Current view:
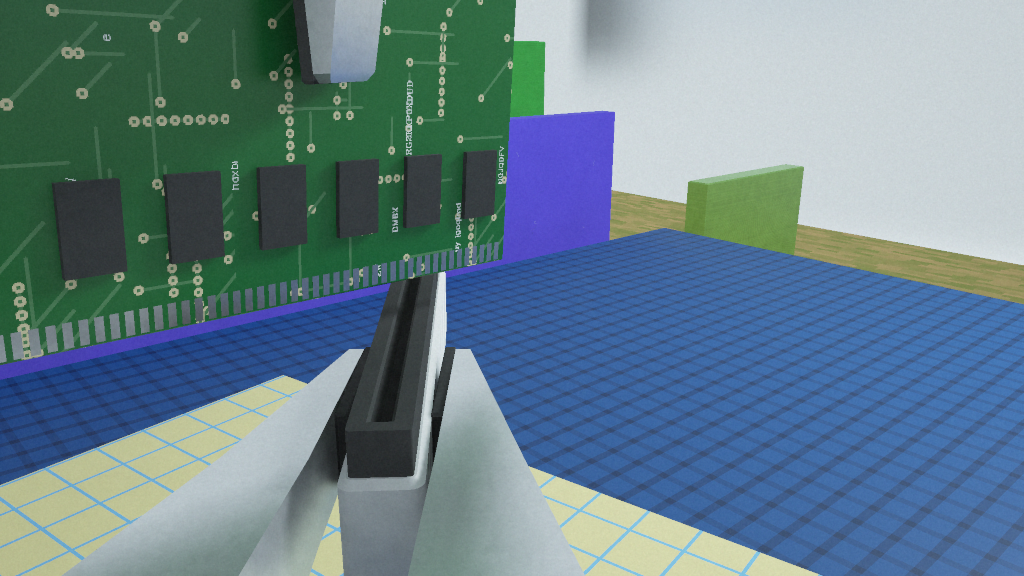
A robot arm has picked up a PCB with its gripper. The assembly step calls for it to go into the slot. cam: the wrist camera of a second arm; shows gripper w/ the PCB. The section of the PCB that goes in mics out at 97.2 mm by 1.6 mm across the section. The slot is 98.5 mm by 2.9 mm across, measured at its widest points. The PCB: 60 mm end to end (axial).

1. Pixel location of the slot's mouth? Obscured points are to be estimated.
[406, 306]
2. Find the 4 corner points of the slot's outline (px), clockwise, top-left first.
[414, 246], [426, 245], [392, 415], [370, 416]
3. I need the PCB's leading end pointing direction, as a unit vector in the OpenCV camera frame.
[-0.05, 0.96, 0.29]
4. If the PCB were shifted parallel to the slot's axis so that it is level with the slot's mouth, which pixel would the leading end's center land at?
[293, 352]
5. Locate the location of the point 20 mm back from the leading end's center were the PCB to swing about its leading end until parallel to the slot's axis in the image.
[278, 180]
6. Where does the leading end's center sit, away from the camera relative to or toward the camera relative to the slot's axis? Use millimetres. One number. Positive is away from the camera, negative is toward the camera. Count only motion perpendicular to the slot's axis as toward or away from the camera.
-20
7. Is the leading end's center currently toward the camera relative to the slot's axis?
yes
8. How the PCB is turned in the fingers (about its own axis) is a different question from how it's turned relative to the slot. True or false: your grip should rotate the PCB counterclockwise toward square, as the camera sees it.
True
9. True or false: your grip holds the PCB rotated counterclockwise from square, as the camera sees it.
False
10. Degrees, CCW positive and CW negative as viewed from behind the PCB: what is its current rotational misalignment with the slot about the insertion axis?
-47°
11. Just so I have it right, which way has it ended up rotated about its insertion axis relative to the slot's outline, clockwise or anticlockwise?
Clockwise
